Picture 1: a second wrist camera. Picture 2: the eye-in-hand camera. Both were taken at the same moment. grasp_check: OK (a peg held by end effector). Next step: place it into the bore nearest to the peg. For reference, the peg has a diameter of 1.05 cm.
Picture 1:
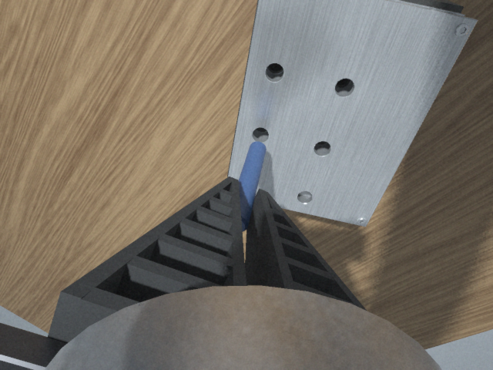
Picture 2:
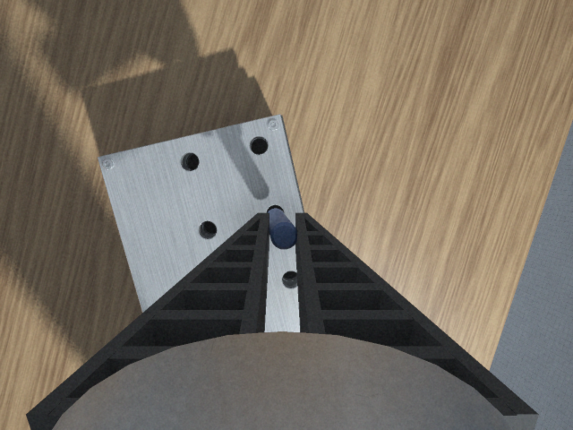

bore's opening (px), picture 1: (260, 135)
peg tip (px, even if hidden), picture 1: (258, 148)
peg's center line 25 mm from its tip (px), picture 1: (251, 170)
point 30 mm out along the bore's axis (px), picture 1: (255, 159)
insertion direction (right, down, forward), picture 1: [0.14, -0.58, 0.81]
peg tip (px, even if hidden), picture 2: (275, 217)
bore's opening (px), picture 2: (275, 214)
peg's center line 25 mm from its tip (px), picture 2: (277, 222)
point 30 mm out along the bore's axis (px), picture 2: (276, 220)
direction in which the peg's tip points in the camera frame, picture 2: [-0.07, -0.09, 0.99]
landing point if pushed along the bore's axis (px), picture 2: (275, 214)
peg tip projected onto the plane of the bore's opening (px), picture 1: (260, 135)
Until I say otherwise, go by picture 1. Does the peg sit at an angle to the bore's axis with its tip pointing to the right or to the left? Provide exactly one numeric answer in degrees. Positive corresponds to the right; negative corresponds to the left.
2
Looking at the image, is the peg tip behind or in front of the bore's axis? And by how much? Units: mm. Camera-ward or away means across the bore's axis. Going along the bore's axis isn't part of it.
0.0 mm
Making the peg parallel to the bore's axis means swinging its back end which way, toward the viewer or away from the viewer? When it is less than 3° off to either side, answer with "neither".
neither
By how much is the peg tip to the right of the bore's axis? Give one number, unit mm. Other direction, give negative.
0.2
